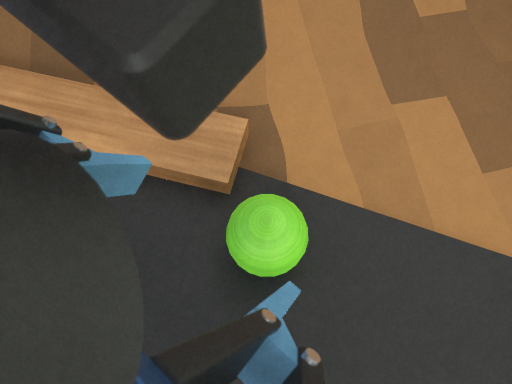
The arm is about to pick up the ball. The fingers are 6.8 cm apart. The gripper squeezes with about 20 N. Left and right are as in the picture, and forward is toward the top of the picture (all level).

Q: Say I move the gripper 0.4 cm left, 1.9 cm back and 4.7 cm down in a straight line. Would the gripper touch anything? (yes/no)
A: no
